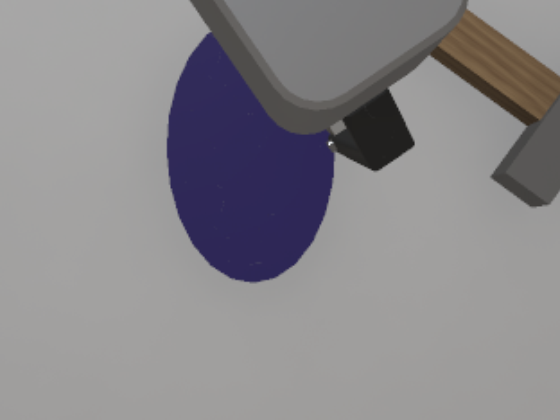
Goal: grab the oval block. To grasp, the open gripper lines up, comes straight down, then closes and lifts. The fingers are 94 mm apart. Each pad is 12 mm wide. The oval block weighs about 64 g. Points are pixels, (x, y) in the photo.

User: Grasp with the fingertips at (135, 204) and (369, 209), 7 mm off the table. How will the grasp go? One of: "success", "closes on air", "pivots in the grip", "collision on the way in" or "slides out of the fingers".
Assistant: success
